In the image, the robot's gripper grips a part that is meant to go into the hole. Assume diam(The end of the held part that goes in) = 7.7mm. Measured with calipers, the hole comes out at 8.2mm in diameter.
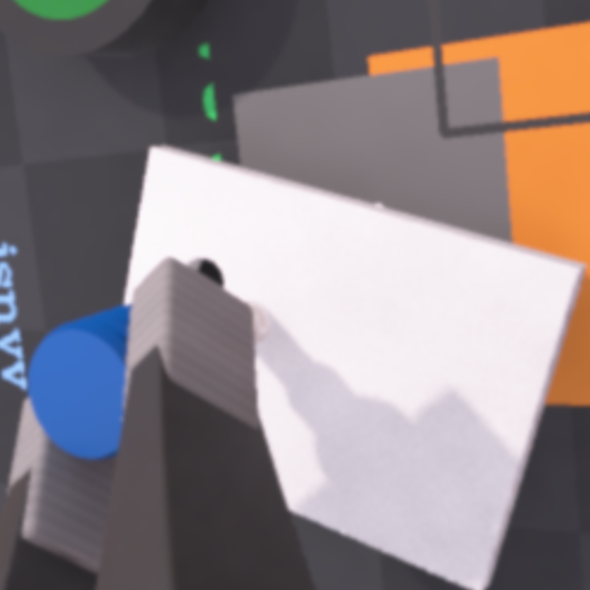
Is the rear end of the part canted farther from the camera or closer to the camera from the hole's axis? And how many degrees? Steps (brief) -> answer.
If it were straight, the part would be seen about 29° from end-on
It's seen about 30° from end-on
Its rear end leans 30 - 29 = 1° farther from the camera, so its tip points closer to the camera
Answer: 1° farther
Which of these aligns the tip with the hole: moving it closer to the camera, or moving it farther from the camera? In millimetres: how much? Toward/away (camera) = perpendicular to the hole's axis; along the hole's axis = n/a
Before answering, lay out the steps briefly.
Tip at (251, 321), hole at (203, 280)
Gap along the axis ≈ 0.2 mm
Pushed straight in, it lands at (252, 321)
Its miss has a component of 31.0 px closer to the camera
Scale that way ≈ 4.96 px/mm
Offset = 31.0 / 4.96 = 6.2 mm
Answer: 6.2 mm farther
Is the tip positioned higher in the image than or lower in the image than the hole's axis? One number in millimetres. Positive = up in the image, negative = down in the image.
-9.7
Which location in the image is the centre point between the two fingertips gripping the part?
(133, 357)
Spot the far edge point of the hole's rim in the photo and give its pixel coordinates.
(184, 288)
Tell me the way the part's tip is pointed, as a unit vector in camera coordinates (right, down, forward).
[0.52, -0.17, 0.83]
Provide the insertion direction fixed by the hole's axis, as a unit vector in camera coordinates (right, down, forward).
[0.52, -0.18, 0.84]
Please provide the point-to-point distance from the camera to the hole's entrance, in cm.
18.9 cm
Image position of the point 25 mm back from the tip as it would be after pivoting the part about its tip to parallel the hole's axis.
(178, 354)
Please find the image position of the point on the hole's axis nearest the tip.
(202, 281)
